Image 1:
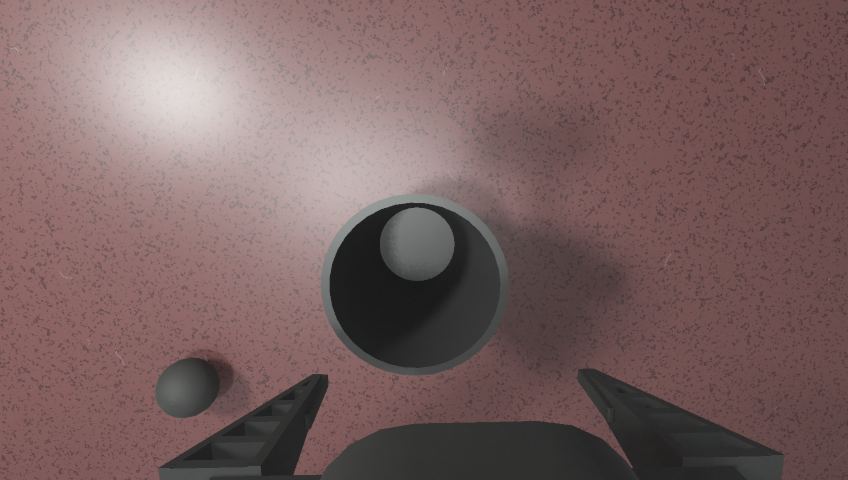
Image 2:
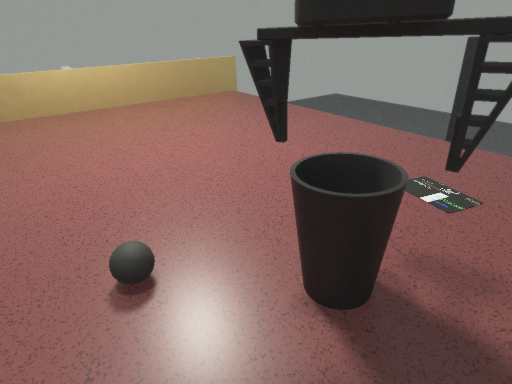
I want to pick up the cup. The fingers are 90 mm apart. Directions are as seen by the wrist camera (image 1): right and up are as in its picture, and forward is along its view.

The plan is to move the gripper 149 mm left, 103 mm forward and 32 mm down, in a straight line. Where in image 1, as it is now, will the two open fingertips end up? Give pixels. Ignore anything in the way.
[118, 377] and [268, 373]

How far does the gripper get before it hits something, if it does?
All the way

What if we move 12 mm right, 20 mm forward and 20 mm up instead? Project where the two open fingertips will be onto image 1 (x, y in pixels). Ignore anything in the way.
[368, 314] and [588, 309]

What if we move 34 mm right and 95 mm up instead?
[422, 117] and [671, 113]

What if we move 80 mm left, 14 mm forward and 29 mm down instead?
[133, 441] and [361, 436]

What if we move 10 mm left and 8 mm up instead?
[302, 357] and [551, 352]

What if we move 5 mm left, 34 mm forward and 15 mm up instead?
[333, 320] and [537, 316]

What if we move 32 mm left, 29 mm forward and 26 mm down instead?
[268, 419] and [478, 414]

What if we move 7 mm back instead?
[323, 386] and [584, 381]
